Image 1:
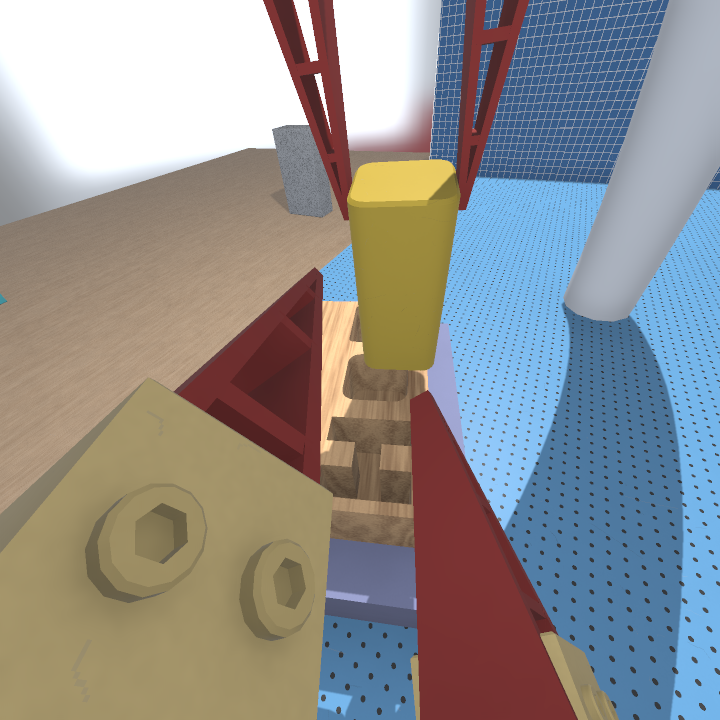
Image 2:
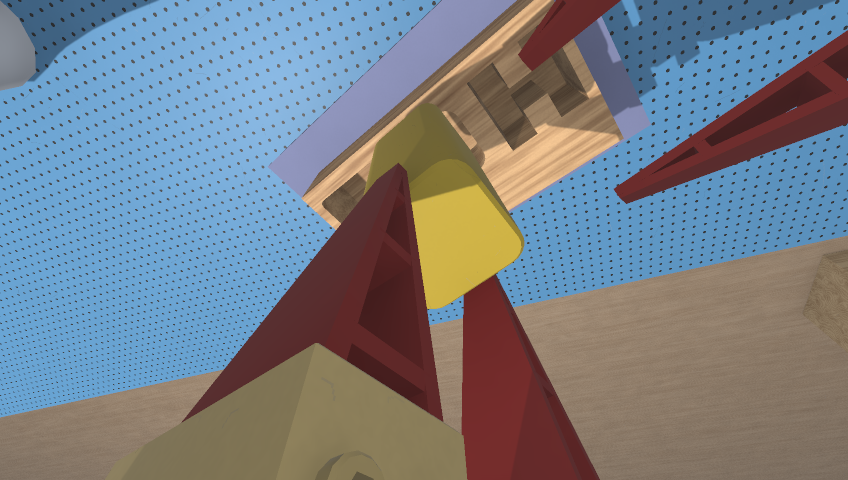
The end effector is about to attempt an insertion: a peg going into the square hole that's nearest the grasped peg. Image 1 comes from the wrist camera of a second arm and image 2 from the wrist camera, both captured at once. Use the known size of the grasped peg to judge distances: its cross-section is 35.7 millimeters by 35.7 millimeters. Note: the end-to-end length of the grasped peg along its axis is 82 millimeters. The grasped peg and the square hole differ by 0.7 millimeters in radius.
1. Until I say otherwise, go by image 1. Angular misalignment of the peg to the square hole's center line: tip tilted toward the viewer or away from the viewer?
away

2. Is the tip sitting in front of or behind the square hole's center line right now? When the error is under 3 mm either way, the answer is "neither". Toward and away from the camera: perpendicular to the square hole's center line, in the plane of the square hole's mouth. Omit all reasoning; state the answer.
neither
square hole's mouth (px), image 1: x=376, y=376
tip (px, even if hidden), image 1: x=399, y=345
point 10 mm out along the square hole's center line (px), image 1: x=375, y=363
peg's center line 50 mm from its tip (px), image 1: x=401, y=263
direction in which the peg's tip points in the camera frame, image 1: [0.08, 0.64, 0.76]
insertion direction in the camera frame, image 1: [0.07, 0.72, 0.69]
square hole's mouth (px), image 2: x=441, y=155
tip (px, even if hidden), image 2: x=423, y=154
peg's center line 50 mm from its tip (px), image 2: x=431, y=196
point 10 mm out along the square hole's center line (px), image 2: x=442, y=162
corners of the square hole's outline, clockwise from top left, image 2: x=392, y=150, x=448, y=104, x=490, y=161, x=435, y=199
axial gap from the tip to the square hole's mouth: 24.0 mm
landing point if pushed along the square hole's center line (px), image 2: x=424, y=137
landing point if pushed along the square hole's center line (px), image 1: x=398, y=375
